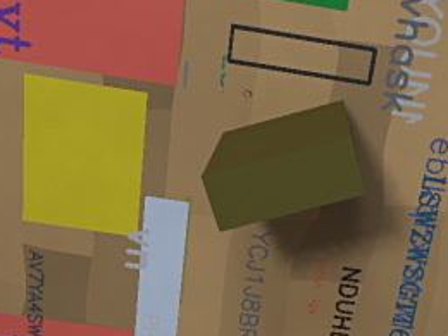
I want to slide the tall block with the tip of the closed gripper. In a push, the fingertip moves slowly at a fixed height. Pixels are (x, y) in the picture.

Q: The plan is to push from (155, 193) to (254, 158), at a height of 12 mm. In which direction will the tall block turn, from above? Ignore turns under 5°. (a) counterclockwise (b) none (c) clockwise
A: b
